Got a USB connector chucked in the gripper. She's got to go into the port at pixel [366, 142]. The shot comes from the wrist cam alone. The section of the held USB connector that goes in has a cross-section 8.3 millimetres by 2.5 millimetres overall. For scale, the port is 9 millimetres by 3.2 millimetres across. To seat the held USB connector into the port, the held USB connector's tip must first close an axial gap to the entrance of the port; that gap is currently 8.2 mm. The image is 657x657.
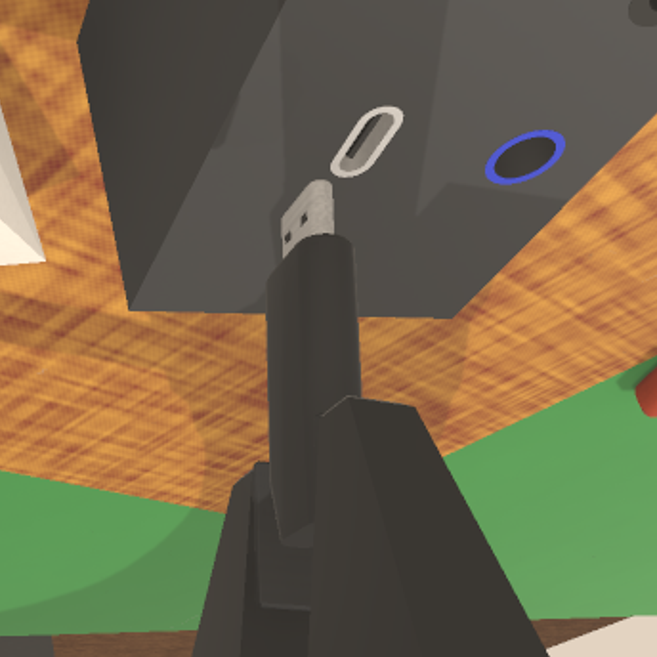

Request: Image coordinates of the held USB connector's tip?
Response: [306, 201]
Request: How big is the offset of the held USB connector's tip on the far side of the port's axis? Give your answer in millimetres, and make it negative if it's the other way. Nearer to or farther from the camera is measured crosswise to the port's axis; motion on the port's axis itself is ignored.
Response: -5.5
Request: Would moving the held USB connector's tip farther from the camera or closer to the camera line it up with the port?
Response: farther
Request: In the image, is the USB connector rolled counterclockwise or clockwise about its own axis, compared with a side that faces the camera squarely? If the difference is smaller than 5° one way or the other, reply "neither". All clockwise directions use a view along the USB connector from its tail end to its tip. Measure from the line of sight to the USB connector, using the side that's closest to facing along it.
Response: clockwise
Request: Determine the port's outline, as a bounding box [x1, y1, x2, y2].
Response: [339, 112, 394, 171]
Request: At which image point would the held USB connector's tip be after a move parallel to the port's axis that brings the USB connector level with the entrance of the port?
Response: [288, 135]
